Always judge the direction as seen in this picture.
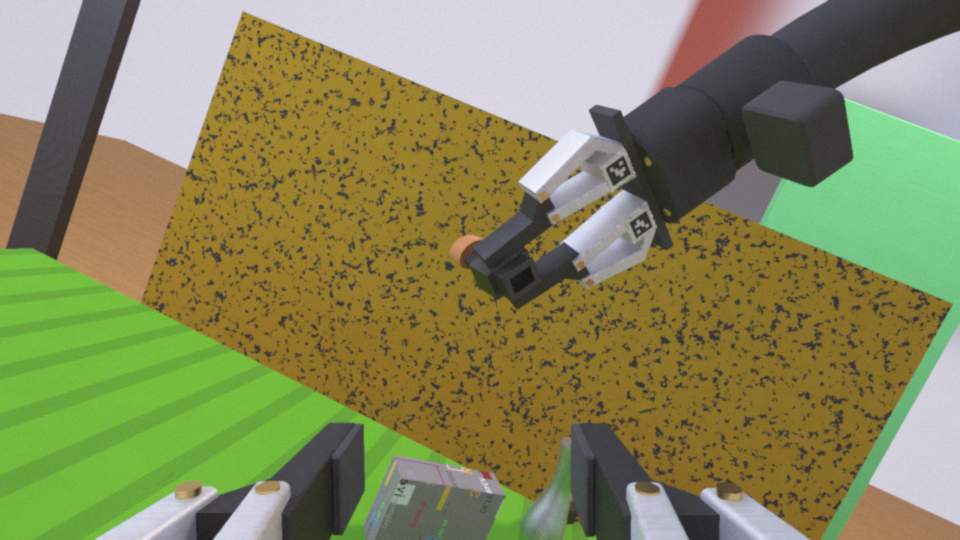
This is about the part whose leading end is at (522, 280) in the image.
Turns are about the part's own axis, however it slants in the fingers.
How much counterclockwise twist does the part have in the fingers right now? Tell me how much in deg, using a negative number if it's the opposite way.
-9
